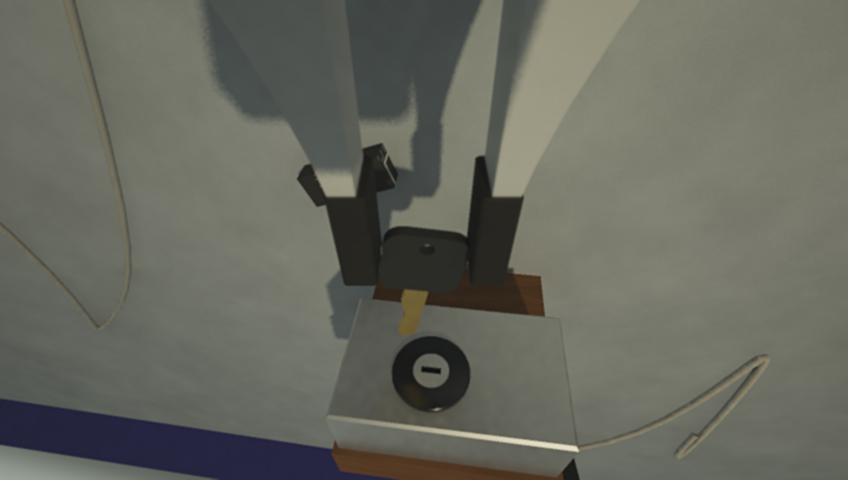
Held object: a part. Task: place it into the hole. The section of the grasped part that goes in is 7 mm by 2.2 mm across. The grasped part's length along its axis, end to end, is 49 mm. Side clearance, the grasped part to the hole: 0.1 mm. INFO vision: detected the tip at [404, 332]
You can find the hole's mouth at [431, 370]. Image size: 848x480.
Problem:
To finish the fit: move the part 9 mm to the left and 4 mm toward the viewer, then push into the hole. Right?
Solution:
No. That move goes the wrong way. Swing the part's back end 9° to the left and 3° away from the viewer, pivoting on its tip. Roll it 7° clockwise, as seen from its back end. Move the part 9 mm to the right and 4 mm toward the viewer. Then slide it straight in.
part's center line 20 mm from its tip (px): [413, 299]
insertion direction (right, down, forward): [0.00, 0.70, 0.71]
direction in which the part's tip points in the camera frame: [-0.16, 0.67, 0.73]
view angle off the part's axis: 30°
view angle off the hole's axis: 26°
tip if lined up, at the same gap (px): [431, 343]
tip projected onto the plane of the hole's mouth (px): [406, 359]
